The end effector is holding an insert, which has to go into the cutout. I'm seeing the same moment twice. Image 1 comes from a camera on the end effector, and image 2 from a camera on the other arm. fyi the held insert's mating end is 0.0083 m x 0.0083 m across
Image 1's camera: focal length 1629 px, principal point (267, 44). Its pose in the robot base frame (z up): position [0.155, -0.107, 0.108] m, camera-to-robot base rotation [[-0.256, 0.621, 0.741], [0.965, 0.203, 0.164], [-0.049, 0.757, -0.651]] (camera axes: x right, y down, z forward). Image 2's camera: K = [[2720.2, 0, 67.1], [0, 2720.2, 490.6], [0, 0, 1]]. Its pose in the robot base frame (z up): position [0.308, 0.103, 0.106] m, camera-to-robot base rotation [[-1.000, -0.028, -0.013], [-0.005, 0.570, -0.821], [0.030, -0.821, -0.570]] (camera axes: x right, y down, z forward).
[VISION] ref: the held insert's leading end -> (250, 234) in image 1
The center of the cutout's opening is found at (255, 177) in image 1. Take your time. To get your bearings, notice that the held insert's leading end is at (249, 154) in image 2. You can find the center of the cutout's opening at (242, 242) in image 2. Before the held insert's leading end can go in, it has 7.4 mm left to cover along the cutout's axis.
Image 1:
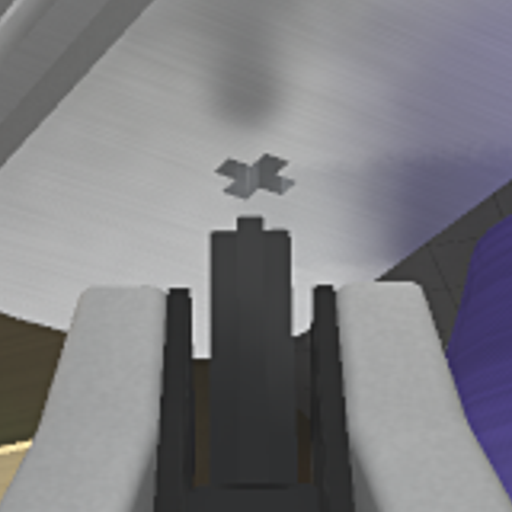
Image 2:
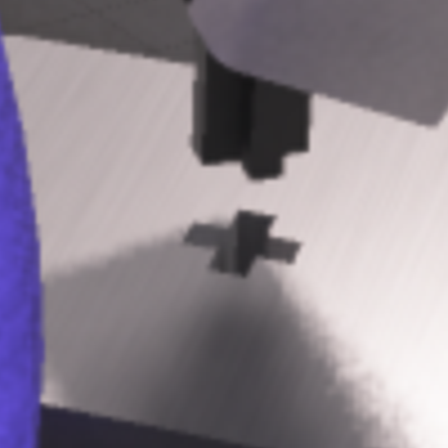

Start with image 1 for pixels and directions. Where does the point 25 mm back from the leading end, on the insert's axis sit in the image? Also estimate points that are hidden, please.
(253, 460)
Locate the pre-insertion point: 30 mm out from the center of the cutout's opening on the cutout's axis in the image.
(259, 439)
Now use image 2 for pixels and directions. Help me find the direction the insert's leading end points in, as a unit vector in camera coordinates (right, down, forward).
[-0.01, 0.78, 0.63]
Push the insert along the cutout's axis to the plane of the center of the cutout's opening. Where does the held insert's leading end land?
(244, 237)
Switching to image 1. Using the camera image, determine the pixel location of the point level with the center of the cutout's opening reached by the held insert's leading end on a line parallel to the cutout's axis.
(249, 175)
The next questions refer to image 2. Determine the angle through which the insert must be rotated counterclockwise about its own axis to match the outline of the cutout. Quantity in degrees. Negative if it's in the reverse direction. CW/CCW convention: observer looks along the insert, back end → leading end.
-33
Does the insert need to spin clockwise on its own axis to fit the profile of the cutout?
Yes
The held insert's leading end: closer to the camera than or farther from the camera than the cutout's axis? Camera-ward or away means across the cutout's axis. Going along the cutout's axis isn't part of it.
Farther
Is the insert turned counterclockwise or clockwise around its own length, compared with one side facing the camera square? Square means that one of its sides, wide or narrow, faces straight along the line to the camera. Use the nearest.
Counterclockwise
